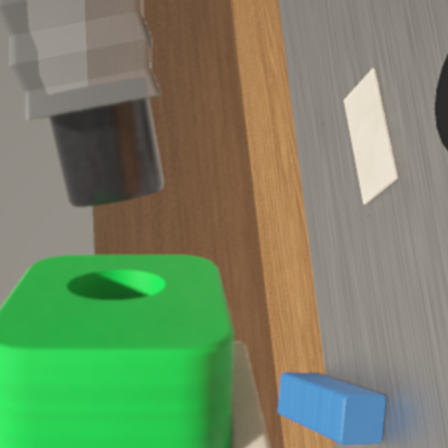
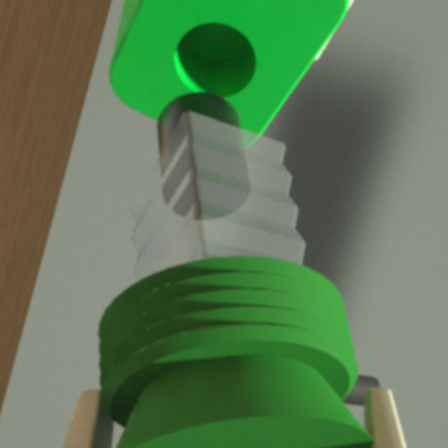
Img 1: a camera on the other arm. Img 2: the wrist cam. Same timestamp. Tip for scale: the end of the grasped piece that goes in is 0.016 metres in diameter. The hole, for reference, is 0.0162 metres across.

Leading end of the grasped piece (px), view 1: (117, 196)
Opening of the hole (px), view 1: (116, 284)
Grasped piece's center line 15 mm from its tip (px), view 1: (97, 101)
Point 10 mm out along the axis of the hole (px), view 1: (114, 224)
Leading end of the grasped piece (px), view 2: (198, 123)
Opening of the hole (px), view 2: (215, 62)
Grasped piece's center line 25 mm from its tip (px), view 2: (210, 225)
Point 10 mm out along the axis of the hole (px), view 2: (213, 91)
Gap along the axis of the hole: 13 mm
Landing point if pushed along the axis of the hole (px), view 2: (201, 83)
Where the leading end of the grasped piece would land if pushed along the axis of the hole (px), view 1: (119, 274)

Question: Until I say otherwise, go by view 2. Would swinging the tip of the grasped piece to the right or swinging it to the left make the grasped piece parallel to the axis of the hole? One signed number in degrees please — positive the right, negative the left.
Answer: +8

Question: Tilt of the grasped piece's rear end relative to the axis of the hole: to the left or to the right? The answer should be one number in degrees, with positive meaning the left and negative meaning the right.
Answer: -8

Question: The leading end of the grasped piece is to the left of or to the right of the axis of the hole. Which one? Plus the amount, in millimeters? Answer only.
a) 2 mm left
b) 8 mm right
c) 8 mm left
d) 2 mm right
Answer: a

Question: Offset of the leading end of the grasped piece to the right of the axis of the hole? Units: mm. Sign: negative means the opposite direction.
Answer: -2

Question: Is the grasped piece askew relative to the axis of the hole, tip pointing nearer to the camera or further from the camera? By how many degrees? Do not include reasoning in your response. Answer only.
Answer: Nearer, 6 degrees

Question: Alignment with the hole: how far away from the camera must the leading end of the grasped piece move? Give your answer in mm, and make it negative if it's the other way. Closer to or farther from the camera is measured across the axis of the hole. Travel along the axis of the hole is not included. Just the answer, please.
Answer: -5
